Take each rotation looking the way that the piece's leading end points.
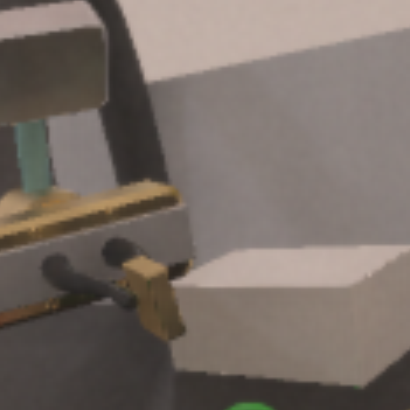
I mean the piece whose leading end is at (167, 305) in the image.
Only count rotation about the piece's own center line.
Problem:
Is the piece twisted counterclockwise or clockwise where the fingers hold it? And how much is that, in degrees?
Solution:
Clockwise, 7°
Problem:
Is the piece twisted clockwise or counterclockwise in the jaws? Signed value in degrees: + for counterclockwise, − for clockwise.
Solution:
-7
